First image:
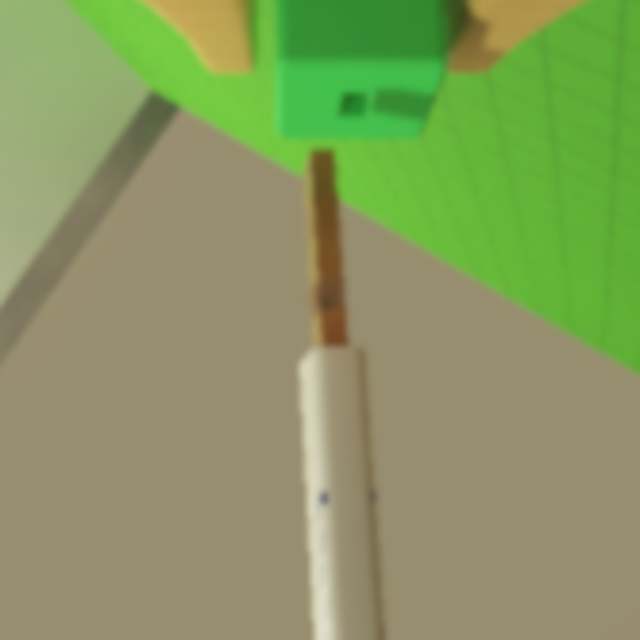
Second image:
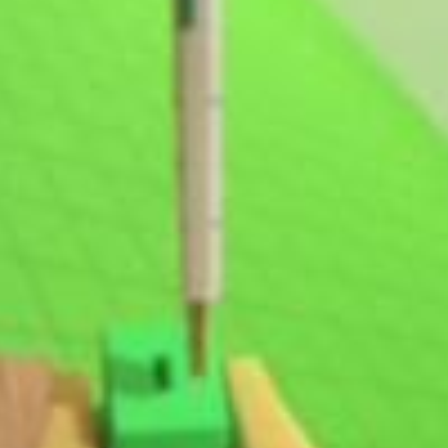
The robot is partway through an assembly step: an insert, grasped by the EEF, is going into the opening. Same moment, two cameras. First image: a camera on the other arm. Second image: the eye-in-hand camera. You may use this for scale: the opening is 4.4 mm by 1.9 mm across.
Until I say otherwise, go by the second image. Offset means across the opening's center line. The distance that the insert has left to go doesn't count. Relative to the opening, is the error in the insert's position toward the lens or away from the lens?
Toward the lens
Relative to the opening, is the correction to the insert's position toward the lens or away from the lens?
Away from the lens
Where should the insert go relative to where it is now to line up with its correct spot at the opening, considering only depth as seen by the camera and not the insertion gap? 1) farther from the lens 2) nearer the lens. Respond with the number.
1
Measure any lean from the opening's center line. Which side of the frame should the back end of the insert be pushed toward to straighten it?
Right
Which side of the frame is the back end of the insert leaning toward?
Left
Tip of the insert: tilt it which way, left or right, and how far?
3° to the left
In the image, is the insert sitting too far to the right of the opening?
Yes
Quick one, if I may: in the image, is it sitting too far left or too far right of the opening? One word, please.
right
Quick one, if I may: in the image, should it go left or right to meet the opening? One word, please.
left
